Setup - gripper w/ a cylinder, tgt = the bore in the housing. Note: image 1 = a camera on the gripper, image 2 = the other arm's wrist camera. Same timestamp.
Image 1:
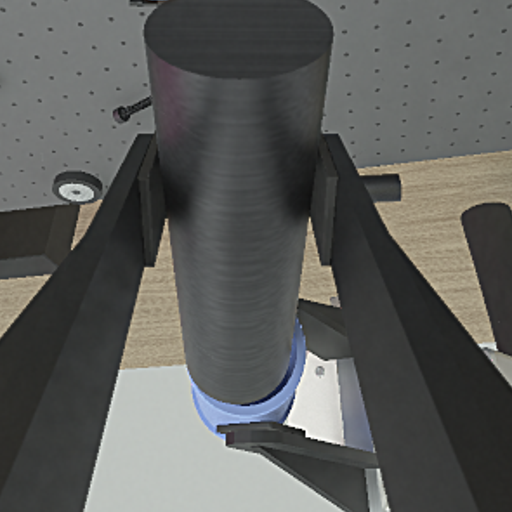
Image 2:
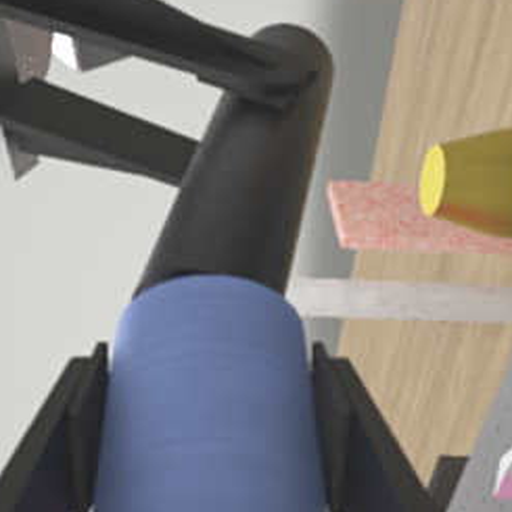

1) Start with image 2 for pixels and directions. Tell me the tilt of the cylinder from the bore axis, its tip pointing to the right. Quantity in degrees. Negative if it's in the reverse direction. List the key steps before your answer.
Tip at [202, 323]
50 mm back along its center line: [250, 179]
If it were straight, that would be at [204, 174]
The difference has a component of 45.3 px to the right
At about 3.89 px/mm, that's 45.3 / 3.89 = 11.6 mm
Its tail end leans asin(11.6 / 50) = 13° that way, so its tip points to the left
Answer: -13

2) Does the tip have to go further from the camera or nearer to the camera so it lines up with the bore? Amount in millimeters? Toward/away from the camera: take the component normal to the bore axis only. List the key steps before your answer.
Image 2: tip at [202, 323], bore at [210, 339]
Image 1: tip at [237, 348], bore at [245, 347]
Let g be the gap along the axis, d the offset away from image 2's camera, and s the offset to the right in image 2
s ≈ -1.6 mm
In image 2 it looks 3.3 mm out along the axis: 0.78 g - 0.62 d - 0.01 s = 3.3
In image 1 it looks -2.3 mm across the axis (right is positive): -1.0 d - 0.06 s = -2.3
Solving: g = 6.1 mm, d = 2.4 mm
Answer: nearer, 2.4 mm

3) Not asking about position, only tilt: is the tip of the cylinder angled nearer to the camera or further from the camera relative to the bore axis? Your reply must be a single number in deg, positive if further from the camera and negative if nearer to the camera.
0
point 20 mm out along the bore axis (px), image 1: [246, 329]
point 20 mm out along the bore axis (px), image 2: [210, 267]
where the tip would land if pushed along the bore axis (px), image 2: [202, 346]
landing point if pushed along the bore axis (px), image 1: [237, 353]
